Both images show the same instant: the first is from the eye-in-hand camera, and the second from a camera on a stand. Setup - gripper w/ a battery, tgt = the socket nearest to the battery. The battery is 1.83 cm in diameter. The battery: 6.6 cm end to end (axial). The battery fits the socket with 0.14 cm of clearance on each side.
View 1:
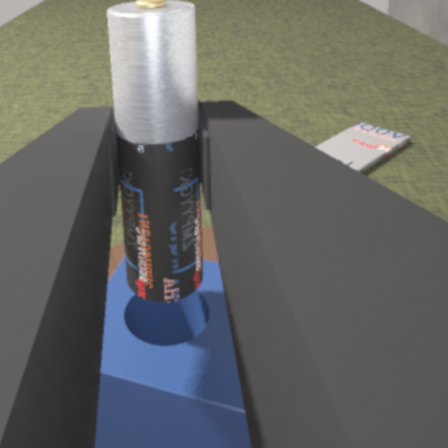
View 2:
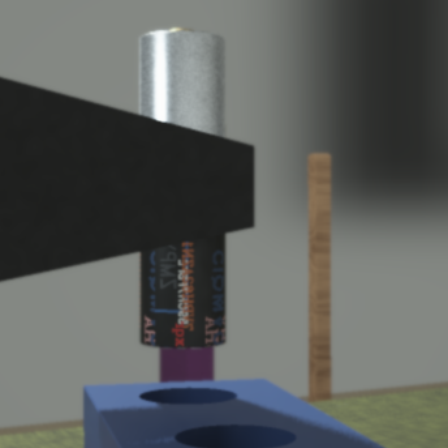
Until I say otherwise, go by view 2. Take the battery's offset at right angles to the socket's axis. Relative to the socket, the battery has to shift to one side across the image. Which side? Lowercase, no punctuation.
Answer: right

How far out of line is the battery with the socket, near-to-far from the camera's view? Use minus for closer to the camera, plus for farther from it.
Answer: -0.7 mm

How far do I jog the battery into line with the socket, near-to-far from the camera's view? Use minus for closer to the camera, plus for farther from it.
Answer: +0.7 mm

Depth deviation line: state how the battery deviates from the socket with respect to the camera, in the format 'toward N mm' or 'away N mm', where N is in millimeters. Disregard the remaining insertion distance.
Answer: toward 0.7 mm
